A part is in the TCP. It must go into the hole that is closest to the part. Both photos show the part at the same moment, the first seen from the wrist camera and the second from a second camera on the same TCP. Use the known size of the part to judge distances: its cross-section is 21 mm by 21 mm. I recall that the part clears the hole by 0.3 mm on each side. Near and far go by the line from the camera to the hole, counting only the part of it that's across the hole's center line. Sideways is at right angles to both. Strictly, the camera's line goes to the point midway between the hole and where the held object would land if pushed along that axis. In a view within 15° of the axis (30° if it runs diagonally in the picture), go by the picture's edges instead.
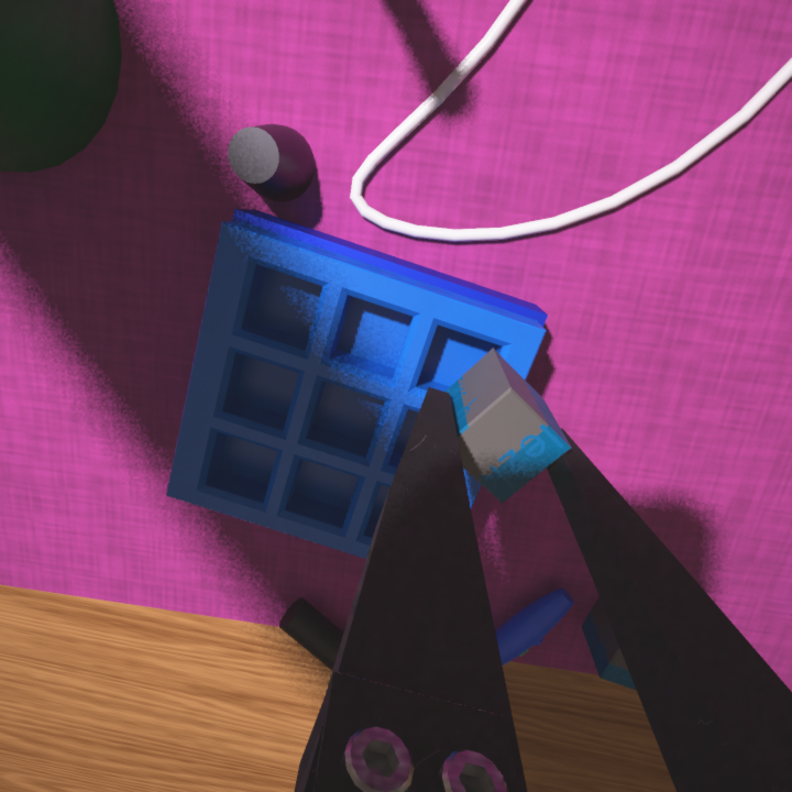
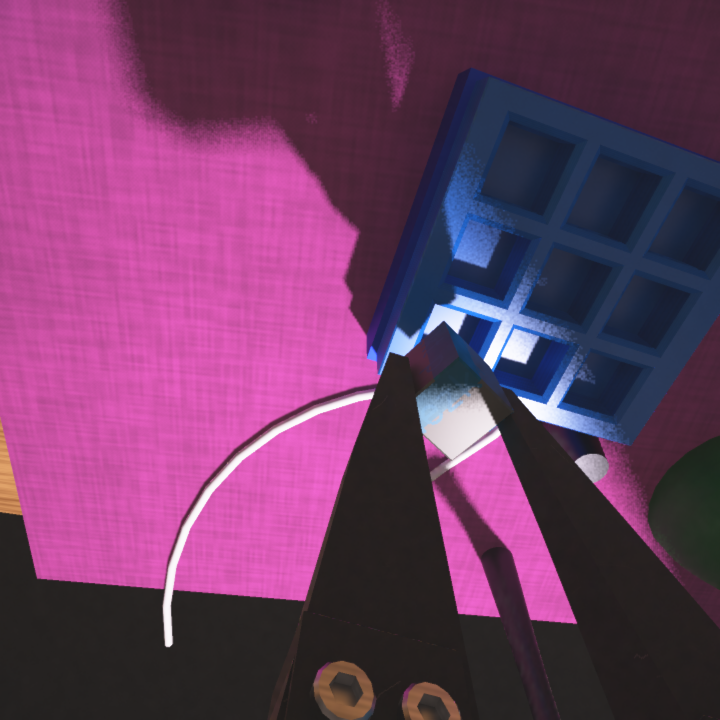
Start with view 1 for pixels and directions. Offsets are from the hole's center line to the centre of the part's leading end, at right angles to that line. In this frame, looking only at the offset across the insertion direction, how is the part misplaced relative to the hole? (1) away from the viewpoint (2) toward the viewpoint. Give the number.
1
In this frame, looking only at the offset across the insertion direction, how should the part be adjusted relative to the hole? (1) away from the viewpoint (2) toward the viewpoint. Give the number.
2
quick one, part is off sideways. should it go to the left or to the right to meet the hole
to the left
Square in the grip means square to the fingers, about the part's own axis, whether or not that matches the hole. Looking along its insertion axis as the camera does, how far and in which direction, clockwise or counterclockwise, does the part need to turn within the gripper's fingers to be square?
It needs to turn 27° counterclockwise in the fingers.
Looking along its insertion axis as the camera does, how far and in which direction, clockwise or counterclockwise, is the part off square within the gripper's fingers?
It's 27° clockwise off square in the fingers.
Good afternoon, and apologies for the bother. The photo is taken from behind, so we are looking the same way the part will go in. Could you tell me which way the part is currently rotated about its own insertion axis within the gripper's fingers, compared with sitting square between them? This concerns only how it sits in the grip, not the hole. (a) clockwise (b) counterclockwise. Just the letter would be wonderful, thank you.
a
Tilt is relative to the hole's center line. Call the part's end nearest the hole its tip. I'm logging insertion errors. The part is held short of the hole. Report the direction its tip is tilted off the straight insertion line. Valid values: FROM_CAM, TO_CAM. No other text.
TO_CAM
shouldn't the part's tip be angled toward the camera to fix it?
no
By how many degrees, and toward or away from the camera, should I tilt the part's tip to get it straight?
4 degrees, away from the camera.
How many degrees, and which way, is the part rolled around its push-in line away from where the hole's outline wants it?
27° clockwise.
